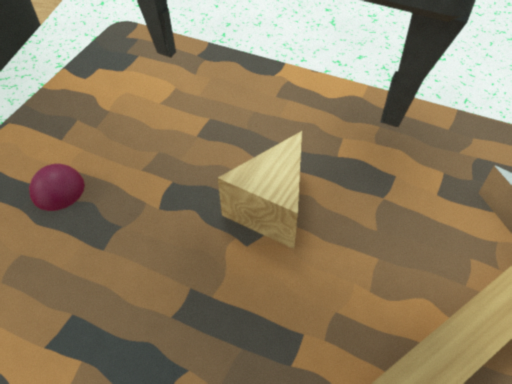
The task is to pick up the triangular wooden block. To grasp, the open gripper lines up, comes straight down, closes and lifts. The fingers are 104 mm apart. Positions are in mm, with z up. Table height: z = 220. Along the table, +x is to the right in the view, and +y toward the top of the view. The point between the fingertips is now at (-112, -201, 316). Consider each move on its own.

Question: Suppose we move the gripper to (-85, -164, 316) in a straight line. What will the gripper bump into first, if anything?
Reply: Nothing

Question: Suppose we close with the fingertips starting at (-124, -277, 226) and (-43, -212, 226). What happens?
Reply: The fingers miss it, and close on air.

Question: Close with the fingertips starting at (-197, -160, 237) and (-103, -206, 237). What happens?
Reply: A finger hits the triangular wooden block on the way in.

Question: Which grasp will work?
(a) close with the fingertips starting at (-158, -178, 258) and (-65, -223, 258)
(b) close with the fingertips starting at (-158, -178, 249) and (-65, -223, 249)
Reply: (b)

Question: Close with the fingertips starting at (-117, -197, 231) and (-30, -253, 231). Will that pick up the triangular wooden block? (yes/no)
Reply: no
